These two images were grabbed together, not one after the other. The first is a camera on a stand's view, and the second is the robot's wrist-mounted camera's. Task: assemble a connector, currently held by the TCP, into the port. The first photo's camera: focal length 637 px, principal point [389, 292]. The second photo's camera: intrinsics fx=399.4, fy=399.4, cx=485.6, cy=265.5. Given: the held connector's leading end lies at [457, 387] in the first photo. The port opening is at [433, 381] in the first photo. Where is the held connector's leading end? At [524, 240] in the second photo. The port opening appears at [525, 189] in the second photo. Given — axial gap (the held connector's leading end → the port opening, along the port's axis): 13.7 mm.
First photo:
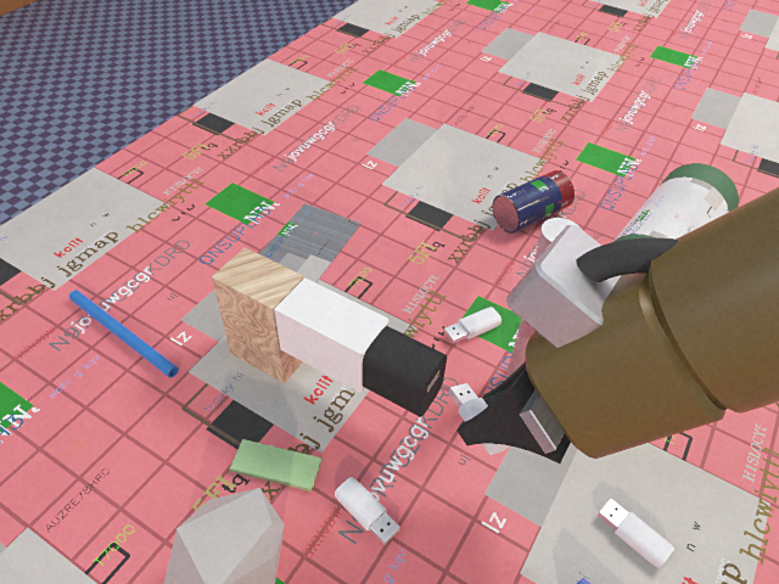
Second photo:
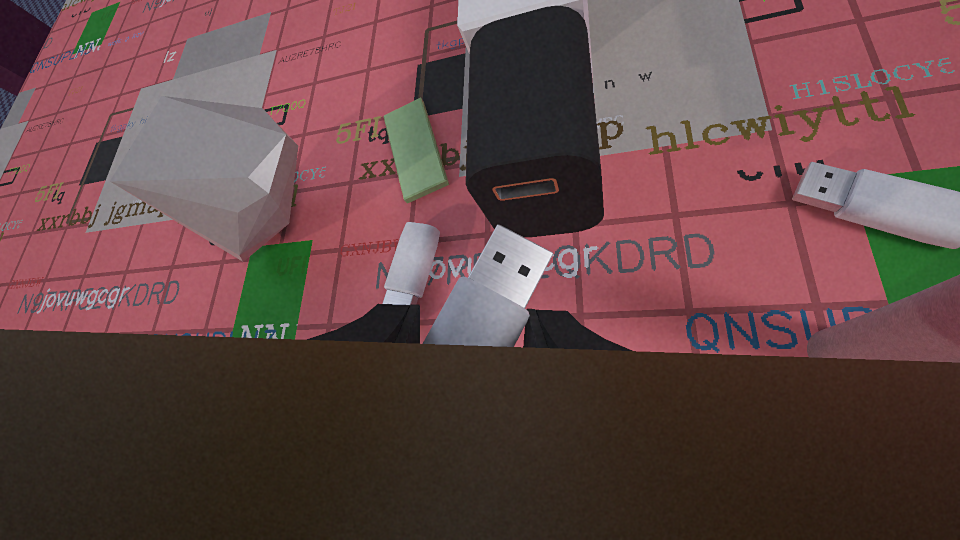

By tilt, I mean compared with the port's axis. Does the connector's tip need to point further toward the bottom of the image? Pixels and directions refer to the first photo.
Yes
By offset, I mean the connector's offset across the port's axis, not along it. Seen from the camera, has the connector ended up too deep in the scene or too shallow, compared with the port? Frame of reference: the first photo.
Too shallow
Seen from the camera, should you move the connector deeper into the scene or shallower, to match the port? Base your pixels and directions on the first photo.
Deeper
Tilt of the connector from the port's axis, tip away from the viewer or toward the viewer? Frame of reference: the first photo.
away
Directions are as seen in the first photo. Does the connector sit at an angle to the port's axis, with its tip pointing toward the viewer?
no
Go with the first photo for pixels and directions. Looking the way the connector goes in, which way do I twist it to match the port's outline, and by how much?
Counterclockwise, 19.4°
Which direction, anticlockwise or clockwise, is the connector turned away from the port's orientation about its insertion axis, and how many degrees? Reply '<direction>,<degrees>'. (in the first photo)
clockwise,19.4
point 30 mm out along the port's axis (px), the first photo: [483, 406]
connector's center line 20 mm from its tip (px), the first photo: [478, 416]
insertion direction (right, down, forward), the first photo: [-0.86, -0.40, 0.33]
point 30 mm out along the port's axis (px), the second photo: [529, 328]
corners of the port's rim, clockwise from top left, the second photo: [494, 188], [553, 179], [556, 191], [500, 199]
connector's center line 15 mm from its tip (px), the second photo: [487, 309]
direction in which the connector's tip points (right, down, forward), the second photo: [0.48, -0.87, 0.15]
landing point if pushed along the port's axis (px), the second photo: [523, 179]
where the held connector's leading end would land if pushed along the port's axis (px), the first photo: [434, 376]
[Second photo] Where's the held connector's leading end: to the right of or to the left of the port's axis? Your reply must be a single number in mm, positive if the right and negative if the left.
0
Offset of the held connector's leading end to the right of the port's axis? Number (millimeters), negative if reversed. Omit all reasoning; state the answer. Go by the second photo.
0
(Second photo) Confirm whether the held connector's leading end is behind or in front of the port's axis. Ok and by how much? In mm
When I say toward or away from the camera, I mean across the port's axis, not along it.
4 mm in front
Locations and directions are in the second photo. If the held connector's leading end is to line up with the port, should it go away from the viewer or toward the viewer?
away
